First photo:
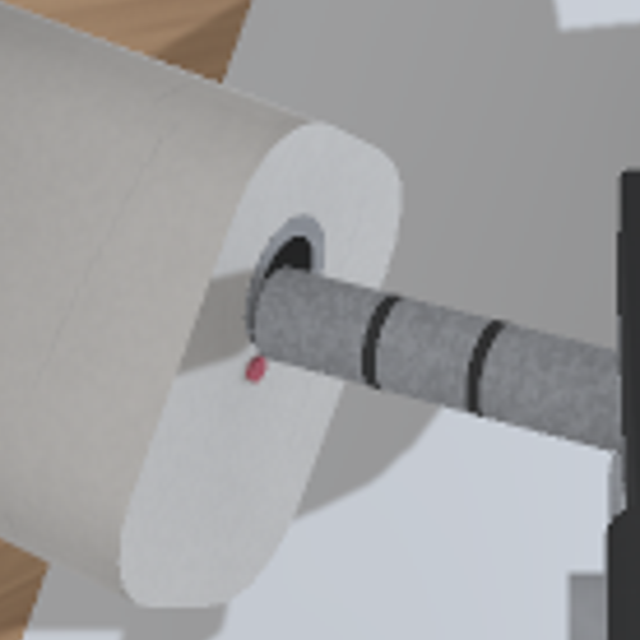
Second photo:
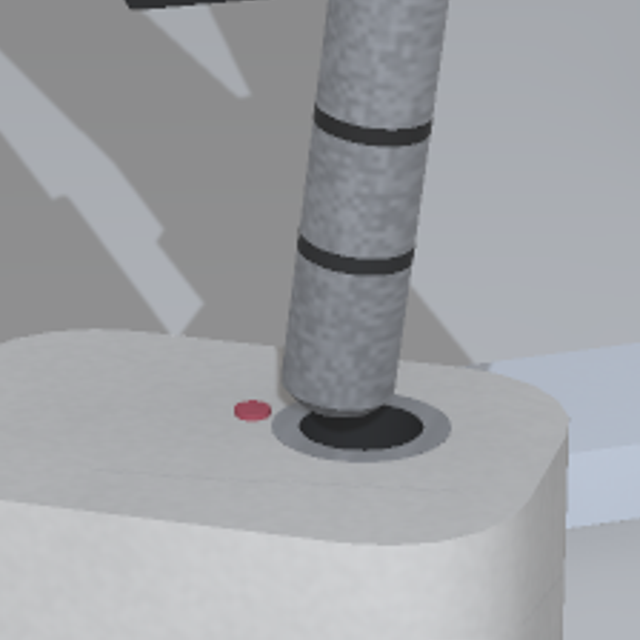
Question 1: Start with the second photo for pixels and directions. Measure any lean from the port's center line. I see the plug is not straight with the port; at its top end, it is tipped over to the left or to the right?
It is tipped to the right.
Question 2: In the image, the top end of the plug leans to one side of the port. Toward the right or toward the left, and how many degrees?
Toward the right, 6°
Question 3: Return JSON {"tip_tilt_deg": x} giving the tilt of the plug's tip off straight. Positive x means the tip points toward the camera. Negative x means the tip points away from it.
{"tip_tilt_deg": -3}
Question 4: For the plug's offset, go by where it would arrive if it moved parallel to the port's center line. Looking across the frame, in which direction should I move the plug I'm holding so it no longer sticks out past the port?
To the right.
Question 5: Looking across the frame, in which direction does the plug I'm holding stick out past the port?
To the left.
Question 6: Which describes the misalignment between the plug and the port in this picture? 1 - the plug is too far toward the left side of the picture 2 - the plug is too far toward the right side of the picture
1
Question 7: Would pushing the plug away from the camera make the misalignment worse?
Yes
